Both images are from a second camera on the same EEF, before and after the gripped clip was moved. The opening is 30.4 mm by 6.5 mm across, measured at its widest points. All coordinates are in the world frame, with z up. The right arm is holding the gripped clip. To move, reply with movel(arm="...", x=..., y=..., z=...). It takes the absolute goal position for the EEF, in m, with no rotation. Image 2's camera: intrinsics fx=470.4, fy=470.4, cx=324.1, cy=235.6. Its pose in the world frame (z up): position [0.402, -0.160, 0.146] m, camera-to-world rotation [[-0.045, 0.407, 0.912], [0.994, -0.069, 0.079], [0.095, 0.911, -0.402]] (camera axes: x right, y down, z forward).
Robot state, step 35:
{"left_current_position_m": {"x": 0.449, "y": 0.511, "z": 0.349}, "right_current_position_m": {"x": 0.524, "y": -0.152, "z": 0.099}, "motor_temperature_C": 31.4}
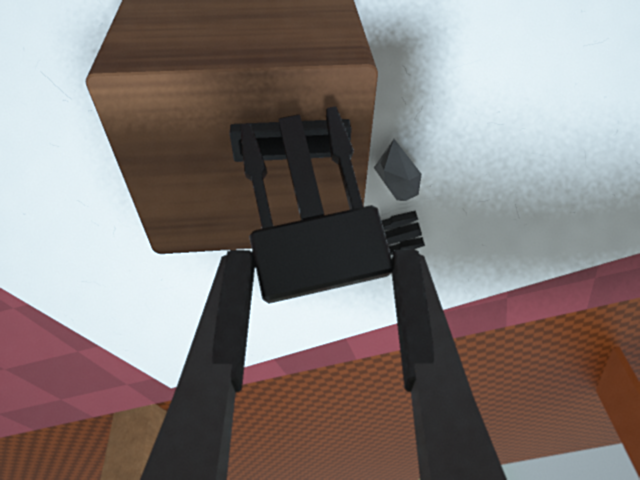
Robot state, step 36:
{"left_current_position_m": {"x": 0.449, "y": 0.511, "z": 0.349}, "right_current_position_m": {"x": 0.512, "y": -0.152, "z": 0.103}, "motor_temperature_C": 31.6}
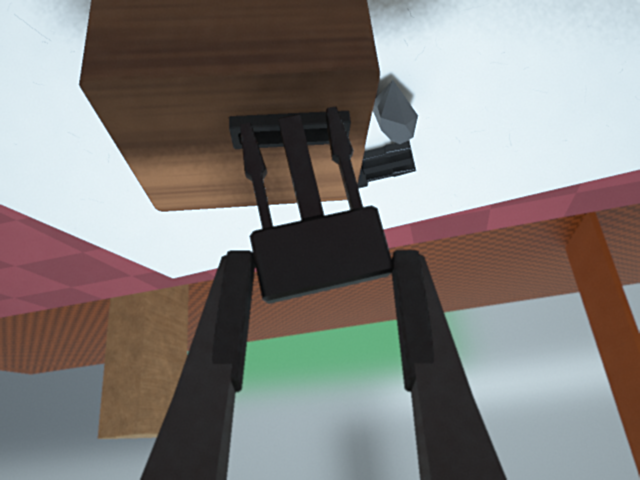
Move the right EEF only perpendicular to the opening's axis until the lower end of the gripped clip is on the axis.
movel(arm="right", x=0.523, y=-0.152, z=0.103)
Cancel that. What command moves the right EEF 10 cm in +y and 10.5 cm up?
movel(arm="right", x=0.512, y=-0.052, z=0.208)
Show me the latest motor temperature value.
31.6 C
